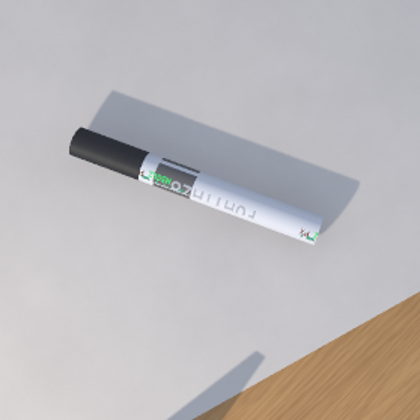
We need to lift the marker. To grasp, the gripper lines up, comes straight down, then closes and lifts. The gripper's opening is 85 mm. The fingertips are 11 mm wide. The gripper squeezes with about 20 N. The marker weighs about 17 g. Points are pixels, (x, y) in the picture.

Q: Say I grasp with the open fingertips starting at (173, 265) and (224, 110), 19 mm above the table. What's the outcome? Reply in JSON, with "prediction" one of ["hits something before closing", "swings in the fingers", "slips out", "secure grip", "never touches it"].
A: {"prediction": "never touches it"}
